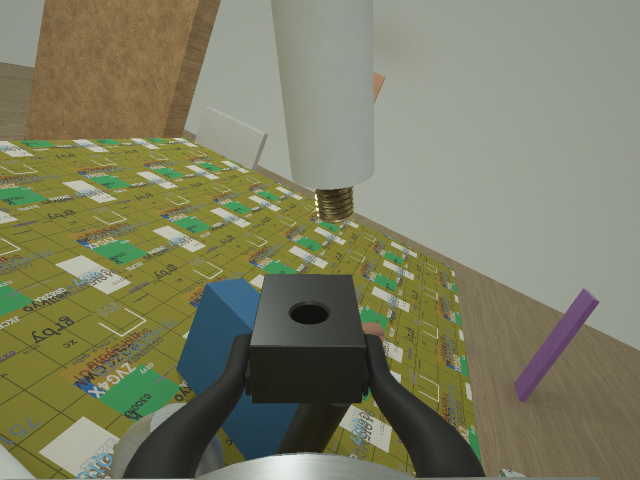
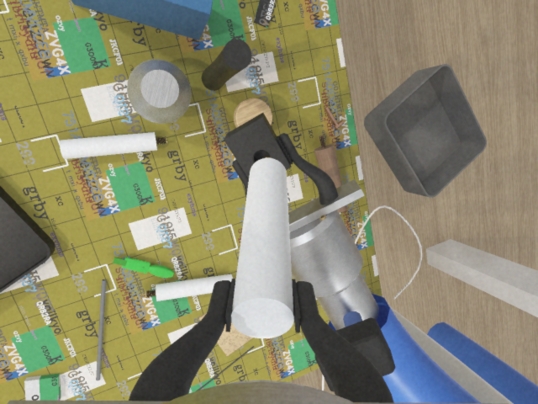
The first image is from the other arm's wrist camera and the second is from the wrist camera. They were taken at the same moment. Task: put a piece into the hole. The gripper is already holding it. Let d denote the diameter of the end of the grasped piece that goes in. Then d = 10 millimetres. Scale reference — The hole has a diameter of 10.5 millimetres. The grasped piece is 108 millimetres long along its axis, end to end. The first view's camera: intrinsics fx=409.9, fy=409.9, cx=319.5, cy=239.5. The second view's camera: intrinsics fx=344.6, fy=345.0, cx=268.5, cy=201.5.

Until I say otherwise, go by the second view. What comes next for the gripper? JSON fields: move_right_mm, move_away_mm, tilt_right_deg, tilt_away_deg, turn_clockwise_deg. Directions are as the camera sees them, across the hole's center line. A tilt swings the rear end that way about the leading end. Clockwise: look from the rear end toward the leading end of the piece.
{"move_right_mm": -4.4, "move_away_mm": 5.2, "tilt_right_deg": 1, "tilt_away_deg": -10, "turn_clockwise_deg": 0}

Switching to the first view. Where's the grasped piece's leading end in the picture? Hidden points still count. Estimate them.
(335, 214)

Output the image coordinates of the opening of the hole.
(309, 312)

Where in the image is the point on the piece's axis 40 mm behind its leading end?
(324, 47)

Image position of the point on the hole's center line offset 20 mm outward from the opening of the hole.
(310, 248)

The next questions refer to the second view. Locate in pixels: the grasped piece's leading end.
(268, 164)

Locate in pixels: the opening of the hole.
(261, 158)

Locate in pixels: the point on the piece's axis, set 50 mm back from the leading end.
(266, 214)

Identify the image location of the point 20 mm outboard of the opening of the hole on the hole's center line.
(261, 168)

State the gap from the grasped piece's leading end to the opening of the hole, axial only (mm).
29 mm

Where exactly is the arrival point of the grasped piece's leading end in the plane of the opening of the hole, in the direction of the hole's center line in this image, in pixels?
(268, 151)

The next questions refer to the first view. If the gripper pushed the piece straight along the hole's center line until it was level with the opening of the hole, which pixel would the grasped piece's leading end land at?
(331, 308)

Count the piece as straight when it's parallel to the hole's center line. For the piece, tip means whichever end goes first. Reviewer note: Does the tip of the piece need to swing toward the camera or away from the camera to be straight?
The tip needs to swing 8° toward the camera.
